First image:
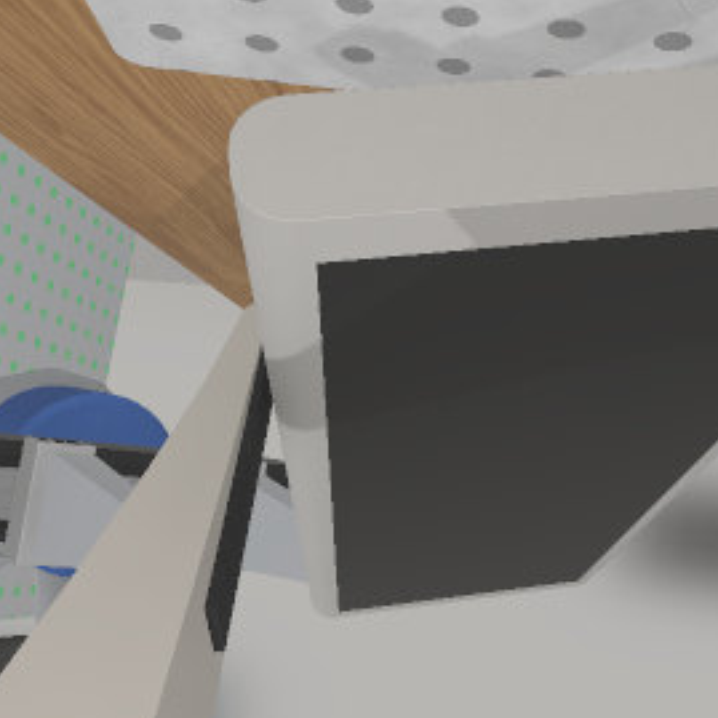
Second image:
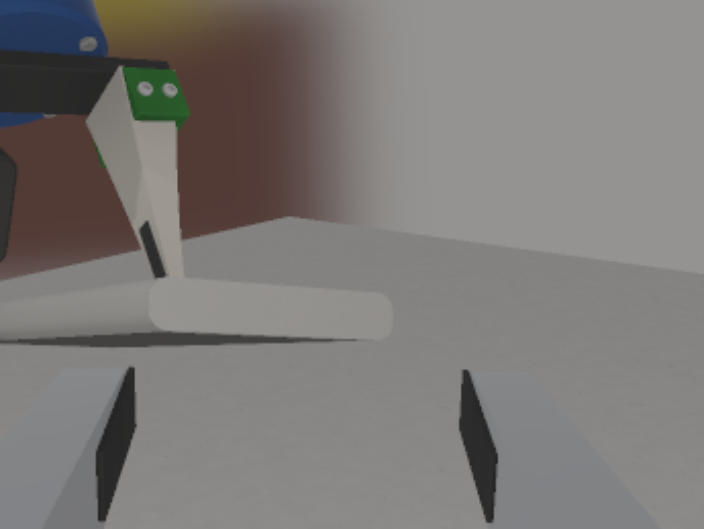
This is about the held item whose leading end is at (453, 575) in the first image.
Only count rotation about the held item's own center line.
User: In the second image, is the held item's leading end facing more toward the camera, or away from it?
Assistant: toward
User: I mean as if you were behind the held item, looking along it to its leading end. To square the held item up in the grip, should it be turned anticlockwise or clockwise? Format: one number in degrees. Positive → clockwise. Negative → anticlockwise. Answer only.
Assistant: 8
